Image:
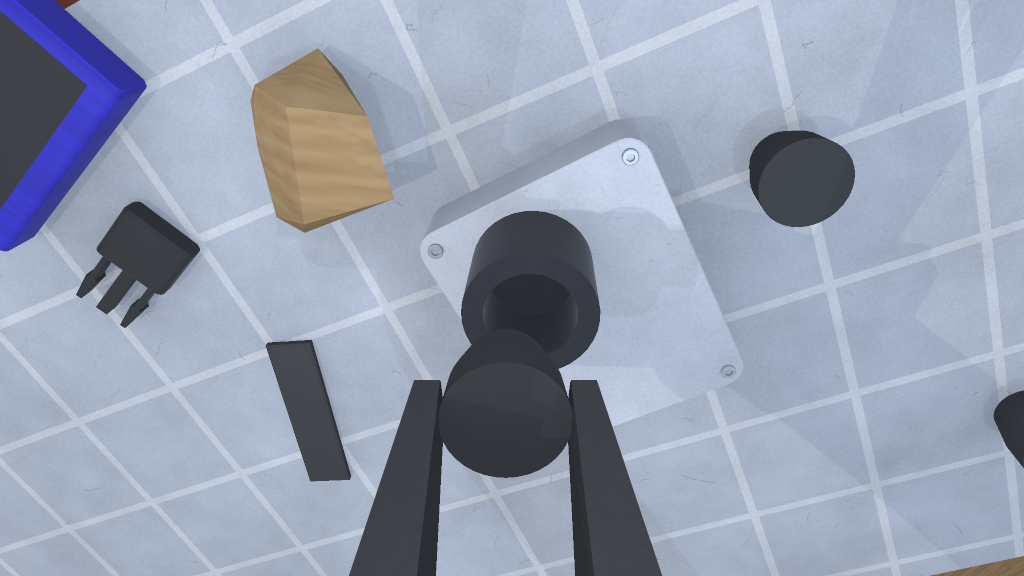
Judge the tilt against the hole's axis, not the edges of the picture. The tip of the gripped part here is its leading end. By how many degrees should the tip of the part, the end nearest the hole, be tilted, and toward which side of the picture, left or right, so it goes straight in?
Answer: 3° to the right
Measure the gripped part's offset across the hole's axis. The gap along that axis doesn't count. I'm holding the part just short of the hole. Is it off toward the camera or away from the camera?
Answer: It's off toward the camera.
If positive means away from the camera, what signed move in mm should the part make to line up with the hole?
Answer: +2.4 mm
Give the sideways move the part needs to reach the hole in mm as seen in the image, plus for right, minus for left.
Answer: +5.1 mm
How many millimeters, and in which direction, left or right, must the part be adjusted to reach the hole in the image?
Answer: 5.1 mm, right
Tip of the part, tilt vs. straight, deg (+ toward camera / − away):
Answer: -7°
